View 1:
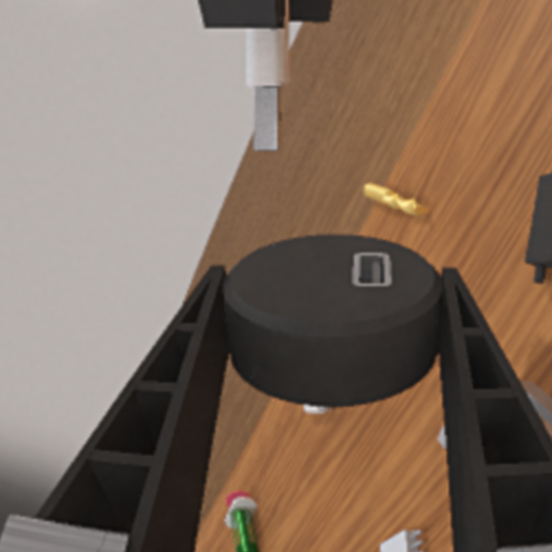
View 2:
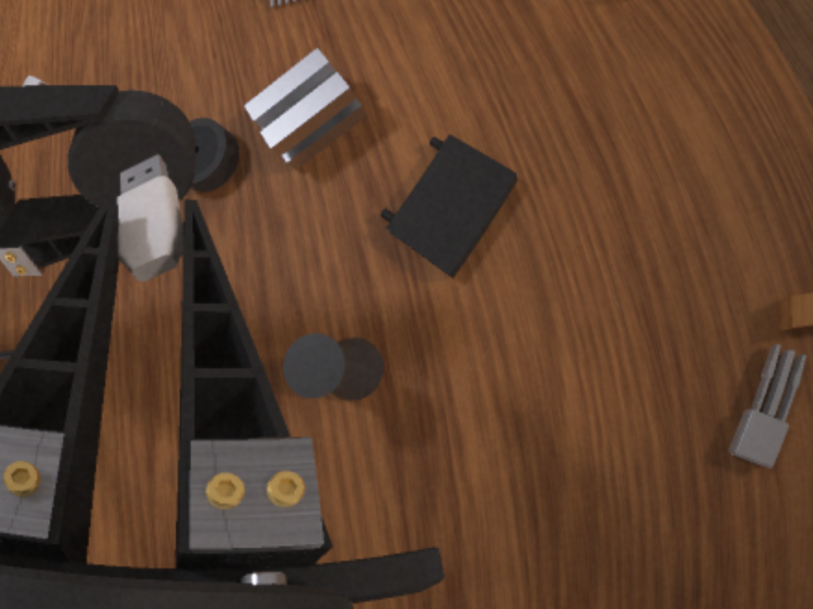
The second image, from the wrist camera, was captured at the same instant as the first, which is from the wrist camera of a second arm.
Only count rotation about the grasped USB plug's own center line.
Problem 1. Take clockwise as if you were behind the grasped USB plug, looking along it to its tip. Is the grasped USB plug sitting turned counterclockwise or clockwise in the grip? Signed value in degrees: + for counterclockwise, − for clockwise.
+28
